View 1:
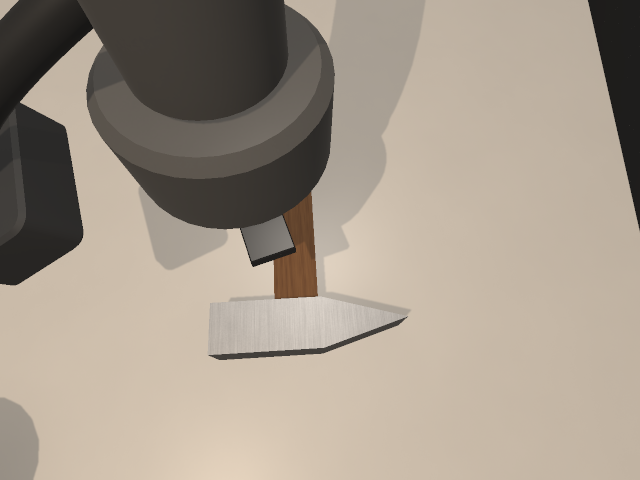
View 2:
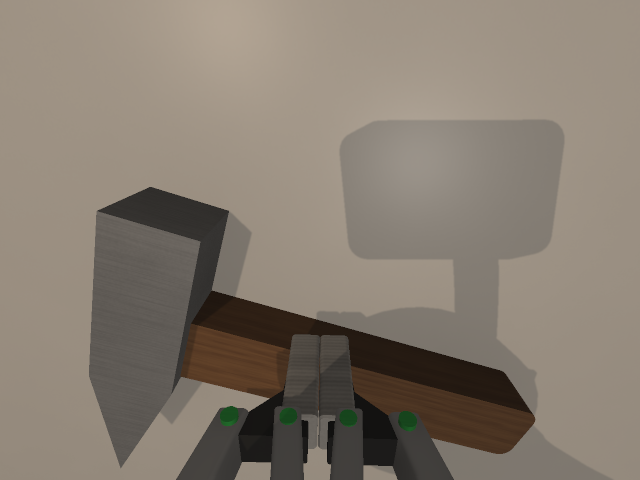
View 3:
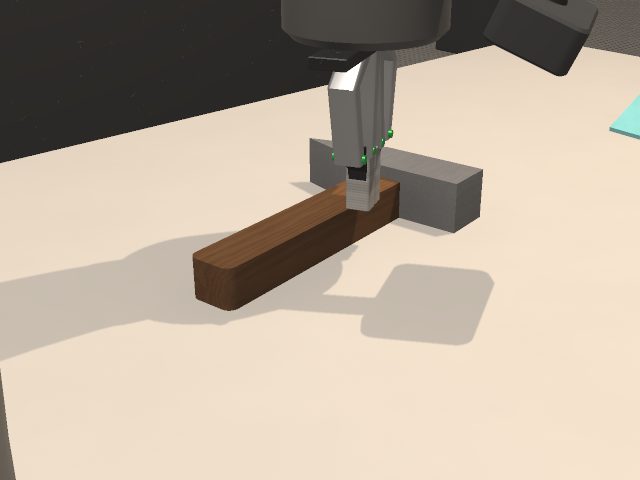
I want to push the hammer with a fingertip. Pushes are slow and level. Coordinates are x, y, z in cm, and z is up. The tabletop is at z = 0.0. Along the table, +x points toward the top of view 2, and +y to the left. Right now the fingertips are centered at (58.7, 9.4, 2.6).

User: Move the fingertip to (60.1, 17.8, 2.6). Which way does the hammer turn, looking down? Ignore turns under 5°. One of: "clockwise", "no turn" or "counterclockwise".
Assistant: counterclockwise

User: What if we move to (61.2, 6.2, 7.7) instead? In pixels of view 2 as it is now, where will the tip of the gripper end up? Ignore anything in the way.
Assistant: (492, 440)

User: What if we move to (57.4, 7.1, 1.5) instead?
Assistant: (377, 353)

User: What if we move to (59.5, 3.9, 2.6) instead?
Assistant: (476, 331)

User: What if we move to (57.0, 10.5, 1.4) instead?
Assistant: (294, 359)

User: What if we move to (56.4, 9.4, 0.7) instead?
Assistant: (320, 358)
